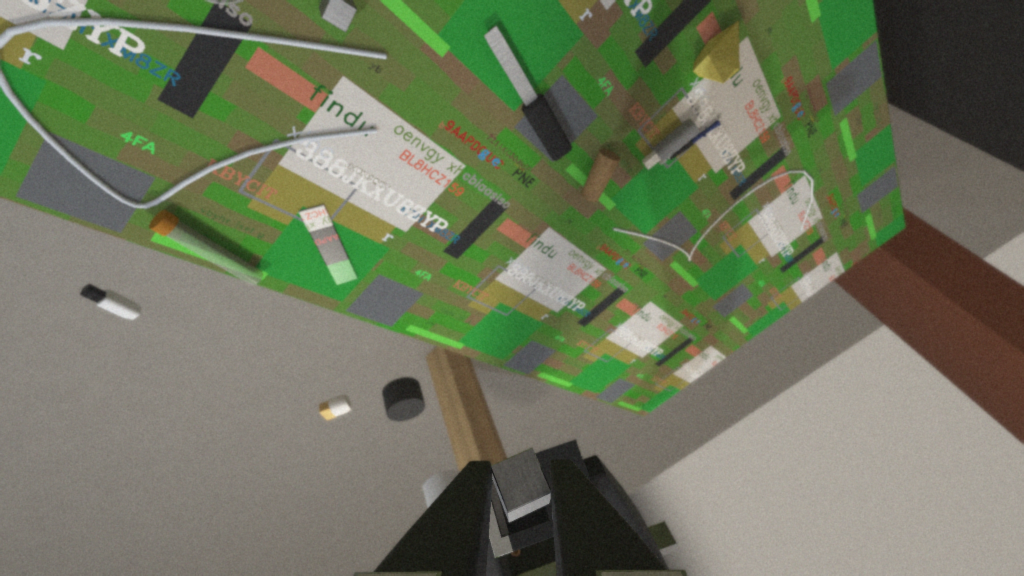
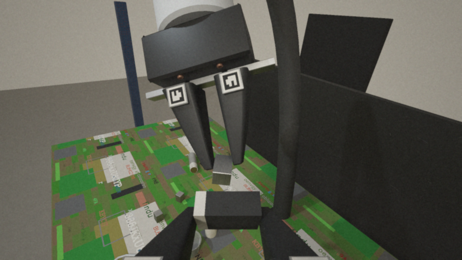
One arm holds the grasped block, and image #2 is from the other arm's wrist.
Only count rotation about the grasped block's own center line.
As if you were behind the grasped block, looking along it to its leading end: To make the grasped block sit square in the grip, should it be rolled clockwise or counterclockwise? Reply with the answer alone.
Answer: Clockwise
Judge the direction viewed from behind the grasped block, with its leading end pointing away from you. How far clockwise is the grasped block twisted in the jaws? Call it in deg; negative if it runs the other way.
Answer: -23
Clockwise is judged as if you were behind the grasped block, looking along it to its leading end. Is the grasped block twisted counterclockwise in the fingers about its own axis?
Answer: Yes
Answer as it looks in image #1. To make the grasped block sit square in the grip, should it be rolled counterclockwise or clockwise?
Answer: Clockwise
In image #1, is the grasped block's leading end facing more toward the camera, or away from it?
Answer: Away
